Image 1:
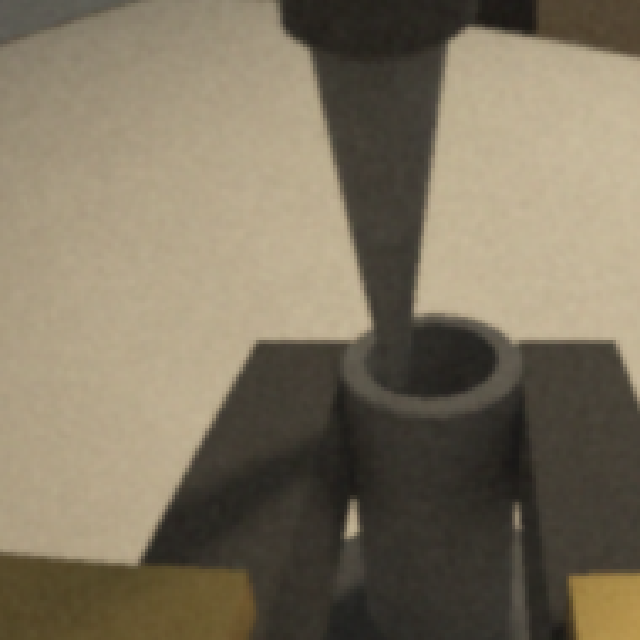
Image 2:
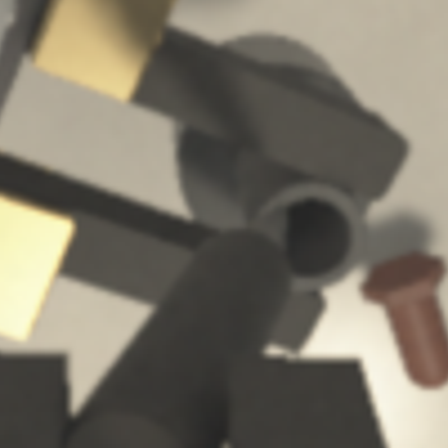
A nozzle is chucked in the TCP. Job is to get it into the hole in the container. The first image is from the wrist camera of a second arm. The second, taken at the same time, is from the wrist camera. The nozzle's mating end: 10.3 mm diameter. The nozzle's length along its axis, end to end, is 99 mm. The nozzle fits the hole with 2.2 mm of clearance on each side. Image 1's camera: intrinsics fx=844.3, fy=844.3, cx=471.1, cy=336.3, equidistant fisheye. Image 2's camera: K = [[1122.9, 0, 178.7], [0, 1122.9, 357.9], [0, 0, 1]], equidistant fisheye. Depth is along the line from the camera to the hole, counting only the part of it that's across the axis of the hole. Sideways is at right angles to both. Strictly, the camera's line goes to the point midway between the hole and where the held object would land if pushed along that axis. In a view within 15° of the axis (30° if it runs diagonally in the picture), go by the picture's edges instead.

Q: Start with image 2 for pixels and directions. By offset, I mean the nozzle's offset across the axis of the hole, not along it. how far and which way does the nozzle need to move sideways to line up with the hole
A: 3 mm right
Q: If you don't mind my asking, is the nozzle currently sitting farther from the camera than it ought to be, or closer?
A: closer
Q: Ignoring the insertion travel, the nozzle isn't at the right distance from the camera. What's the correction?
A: Move it farther from the camera.
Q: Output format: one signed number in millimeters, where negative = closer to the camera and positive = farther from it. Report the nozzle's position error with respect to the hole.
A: -8
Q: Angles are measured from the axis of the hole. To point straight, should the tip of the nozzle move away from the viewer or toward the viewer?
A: toward
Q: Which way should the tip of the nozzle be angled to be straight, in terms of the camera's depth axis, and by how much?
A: Toward the camera, 10°
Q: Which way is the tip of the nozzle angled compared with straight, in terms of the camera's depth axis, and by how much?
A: Away from the camera, 10°
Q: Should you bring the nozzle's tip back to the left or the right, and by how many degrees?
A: The left, 11°
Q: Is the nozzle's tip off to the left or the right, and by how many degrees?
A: The right, 11°
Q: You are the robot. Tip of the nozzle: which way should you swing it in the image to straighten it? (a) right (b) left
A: b
